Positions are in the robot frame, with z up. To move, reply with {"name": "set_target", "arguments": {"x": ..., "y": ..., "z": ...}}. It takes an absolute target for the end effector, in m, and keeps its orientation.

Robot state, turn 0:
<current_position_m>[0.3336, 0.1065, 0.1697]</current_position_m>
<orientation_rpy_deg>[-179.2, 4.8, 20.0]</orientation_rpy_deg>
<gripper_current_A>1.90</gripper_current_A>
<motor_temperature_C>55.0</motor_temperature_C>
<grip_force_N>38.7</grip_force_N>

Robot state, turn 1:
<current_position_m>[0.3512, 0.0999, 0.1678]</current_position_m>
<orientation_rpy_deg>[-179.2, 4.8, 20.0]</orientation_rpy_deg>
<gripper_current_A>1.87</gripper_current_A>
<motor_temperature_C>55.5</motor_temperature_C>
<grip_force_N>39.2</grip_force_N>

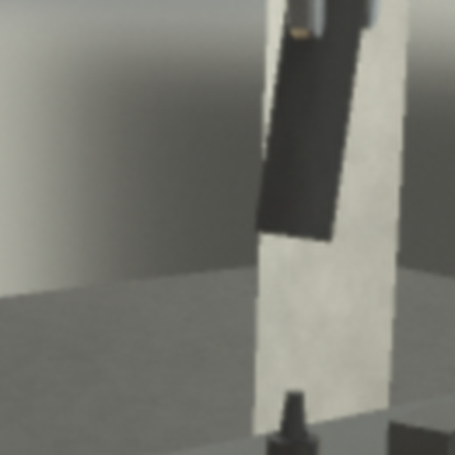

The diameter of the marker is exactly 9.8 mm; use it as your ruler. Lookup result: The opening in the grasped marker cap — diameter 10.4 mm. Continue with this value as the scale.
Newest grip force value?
39.2 N

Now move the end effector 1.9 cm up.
{"name": "set_target", "arguments": {"x": 0.3512, "y": 0.0999, "z": 0.1868}}

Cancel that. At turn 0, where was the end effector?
[0.3336, 0.1065, 0.1697]
